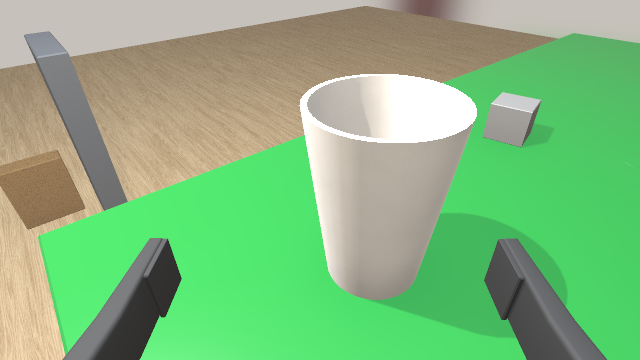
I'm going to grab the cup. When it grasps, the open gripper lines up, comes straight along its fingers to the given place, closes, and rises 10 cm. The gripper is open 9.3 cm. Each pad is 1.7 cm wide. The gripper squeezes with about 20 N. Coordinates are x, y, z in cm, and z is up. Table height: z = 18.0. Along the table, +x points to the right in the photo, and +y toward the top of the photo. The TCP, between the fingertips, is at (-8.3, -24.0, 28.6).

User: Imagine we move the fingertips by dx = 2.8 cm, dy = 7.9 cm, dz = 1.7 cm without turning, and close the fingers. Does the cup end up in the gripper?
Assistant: Yes.

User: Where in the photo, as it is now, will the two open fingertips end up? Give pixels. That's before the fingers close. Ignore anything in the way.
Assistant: (286, 102) and (495, 100)

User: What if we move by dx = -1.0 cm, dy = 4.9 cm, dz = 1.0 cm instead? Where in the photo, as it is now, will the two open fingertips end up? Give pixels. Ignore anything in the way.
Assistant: (183, 149) and (421, 148)

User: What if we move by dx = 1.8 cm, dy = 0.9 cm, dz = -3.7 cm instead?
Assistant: (254, 309) and (506, 311)

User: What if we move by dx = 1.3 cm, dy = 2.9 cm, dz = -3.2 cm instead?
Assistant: (248, 261) and (476, 261)

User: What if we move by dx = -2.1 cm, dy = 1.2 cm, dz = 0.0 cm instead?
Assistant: (124, 231) and (410, 232)

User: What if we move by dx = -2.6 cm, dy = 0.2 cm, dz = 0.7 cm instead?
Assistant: (83, 236) and (401, 236)

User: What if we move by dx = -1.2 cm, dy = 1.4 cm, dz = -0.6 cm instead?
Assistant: (160, 240) and (434, 241)
